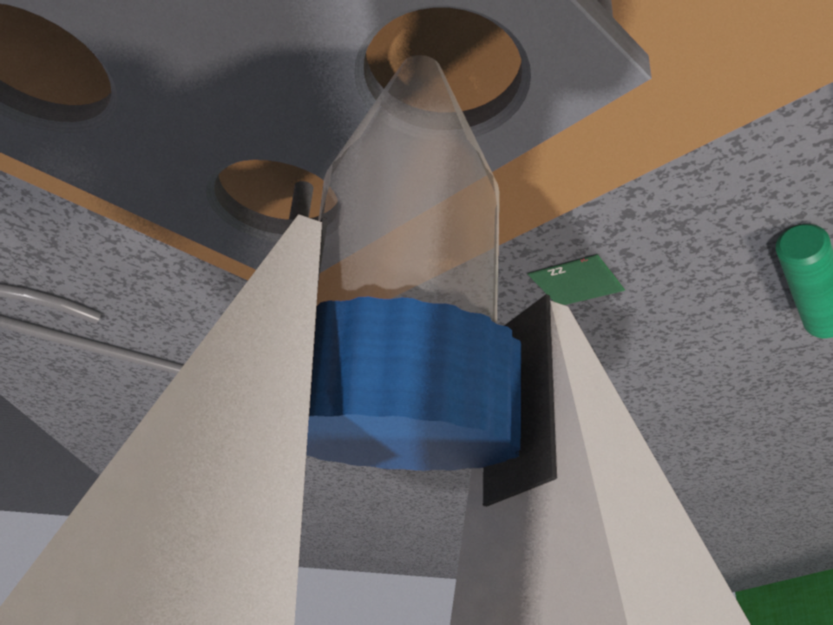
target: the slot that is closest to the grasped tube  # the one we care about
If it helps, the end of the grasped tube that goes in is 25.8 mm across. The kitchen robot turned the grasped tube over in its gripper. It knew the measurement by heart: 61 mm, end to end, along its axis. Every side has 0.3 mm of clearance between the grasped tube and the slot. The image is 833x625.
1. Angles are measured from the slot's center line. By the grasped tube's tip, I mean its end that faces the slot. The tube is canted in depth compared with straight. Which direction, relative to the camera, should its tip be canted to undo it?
Away from the camera
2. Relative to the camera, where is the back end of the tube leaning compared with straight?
Away from the camera
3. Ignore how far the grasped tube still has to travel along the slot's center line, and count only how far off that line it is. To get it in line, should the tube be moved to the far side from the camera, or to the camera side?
To the far side from the camera, 4 mm.
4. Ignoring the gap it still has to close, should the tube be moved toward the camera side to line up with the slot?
No
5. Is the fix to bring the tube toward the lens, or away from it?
Away from the lens, 4 mm.
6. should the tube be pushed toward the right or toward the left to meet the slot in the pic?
toward the right
